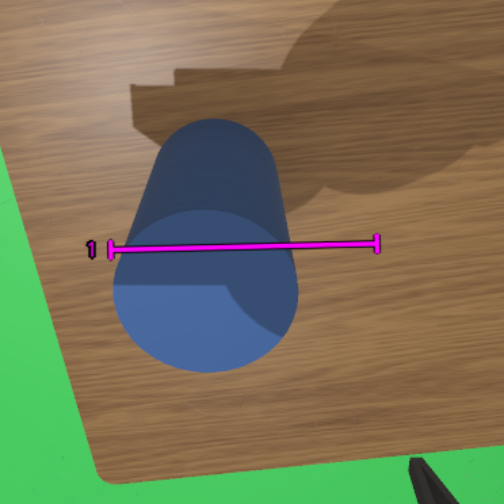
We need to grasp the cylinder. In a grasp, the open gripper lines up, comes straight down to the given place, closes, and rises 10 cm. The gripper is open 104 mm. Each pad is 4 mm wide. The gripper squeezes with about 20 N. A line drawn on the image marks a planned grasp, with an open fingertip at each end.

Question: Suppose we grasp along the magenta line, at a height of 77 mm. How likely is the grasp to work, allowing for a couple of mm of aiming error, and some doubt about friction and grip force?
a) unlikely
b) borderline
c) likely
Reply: c
